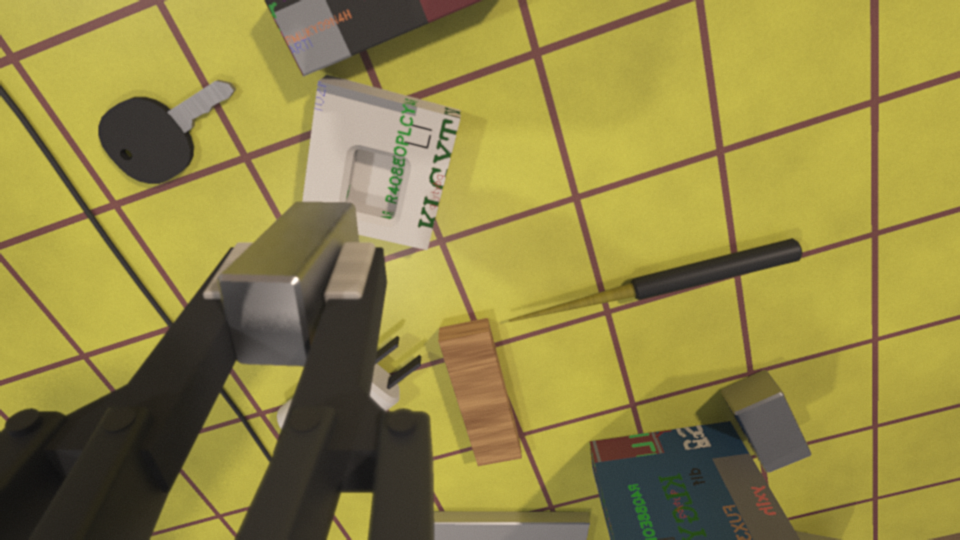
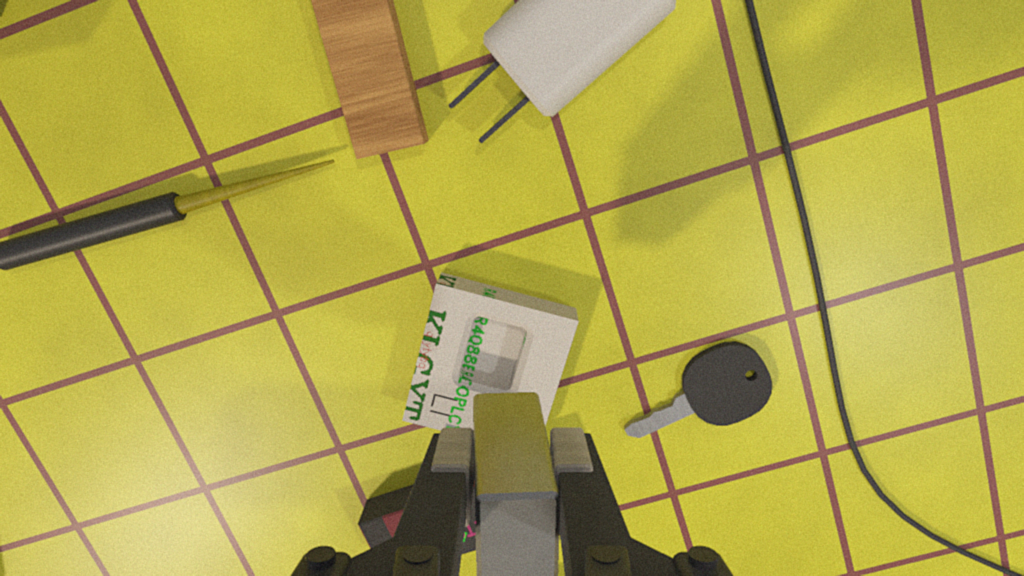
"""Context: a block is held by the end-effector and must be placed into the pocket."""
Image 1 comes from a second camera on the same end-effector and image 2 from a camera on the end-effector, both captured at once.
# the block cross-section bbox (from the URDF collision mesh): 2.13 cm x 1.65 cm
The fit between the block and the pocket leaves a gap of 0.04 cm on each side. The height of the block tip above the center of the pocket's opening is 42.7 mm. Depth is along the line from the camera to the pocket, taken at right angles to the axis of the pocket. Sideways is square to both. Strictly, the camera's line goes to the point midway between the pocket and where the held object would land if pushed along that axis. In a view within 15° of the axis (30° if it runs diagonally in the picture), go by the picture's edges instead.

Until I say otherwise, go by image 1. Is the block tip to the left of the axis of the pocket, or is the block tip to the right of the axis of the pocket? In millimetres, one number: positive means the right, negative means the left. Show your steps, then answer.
Leading end at [329, 238], pocket at [374, 187]
Gap along the axis ≈ 42.7 mm
Pushed straight in, it lands at [356, 183]
Its miss has a component of 17.7 px to the left
Scale that way ≈ 3.09 px/mm
Offset = 17.7 / 3.09 = 5.7 mm
So: -5.7
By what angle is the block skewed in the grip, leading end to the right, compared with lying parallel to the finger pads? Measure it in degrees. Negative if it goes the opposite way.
4
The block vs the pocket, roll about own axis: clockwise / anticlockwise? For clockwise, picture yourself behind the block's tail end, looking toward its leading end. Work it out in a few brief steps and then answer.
Across its leading end, its midline runs from [302, 237] to [356, 239]
Matched to the pocket, that would run from [302, 231] to [356, 245]
So it's rolled about 15° anticlockwise
So: Anticlockwise
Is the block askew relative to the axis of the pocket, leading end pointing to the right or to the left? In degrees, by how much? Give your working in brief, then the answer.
Leading end at [329, 238]
30 mm back along its center line: [288, 293]
If it were straight, that would be at [301, 296]
The difference has a component of 13.1 px to the left
At about 4.75 px/mm, that's 13.1 / 4.75 = 2.8 mm
Its tail end leans asin(2.8 / 30) = 5° that way, so its leading end points to the right
So: 5° right
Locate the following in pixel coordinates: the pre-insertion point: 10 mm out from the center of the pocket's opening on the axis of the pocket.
[369, 198]
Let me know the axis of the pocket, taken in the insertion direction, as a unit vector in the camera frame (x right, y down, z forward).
[-0.03, -0.47, 0.88]
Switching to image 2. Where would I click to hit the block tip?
[506, 428]
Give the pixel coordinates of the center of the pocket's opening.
[492, 356]
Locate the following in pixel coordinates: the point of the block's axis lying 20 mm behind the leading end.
[510, 474]
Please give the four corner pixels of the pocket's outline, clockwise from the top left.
[473, 317], [528, 331], [510, 394], [456, 380]
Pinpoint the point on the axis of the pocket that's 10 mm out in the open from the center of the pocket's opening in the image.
[490, 369]
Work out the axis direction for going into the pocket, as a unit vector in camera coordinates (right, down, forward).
[0.03, -0.30, 0.95]
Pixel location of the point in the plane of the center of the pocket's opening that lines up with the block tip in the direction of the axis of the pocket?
[510, 360]
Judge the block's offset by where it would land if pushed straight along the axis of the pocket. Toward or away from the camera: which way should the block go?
Toward the camera
